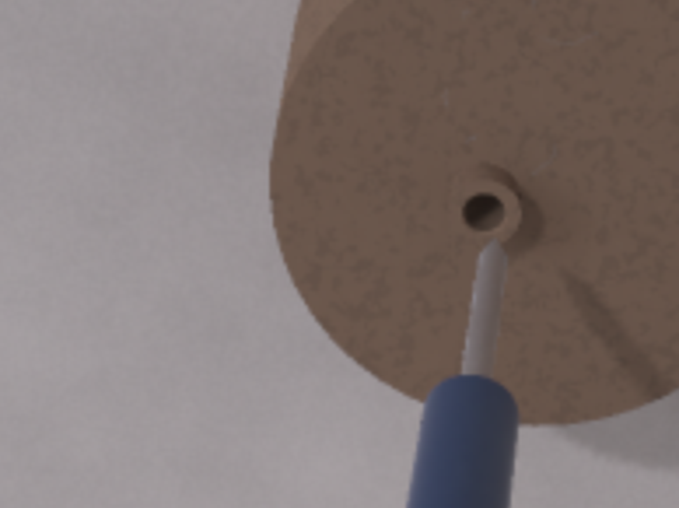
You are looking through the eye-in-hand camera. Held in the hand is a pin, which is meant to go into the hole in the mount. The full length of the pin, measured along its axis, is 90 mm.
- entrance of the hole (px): (484, 213)
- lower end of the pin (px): (495, 240)
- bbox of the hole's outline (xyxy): [464, 195, 505, 232]
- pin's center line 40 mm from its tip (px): (466, 447)
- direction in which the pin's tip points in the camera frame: [0.07, -0.55, 0.83]
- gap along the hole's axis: 7 mm
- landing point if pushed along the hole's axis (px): (495, 210)
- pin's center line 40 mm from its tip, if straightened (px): (500, 440)
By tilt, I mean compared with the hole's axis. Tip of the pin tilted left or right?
Right
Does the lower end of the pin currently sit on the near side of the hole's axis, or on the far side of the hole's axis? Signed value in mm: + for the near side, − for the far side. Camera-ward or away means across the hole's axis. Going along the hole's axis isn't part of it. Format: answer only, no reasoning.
0
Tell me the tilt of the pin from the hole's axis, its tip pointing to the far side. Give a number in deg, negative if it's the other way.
-1
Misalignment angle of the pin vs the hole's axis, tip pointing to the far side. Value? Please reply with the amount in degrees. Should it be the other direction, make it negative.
-1
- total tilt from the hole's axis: 4 degrees
